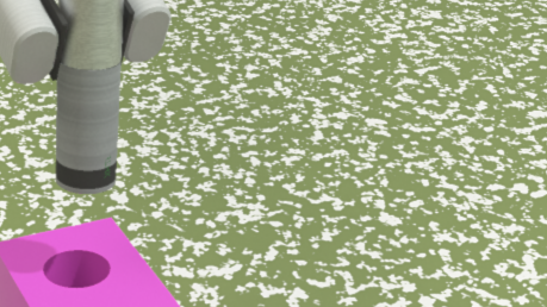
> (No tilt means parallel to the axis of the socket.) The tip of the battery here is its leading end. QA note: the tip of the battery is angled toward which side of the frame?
Left

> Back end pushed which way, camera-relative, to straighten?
Toward the camera.

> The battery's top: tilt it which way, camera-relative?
Toward the camera.

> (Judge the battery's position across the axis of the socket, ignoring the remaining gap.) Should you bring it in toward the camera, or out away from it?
In toward the camera

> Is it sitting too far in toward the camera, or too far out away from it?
Too far out away from it

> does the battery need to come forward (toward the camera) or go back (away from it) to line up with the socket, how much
forward, 3 mm

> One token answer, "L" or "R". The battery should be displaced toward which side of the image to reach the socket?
L
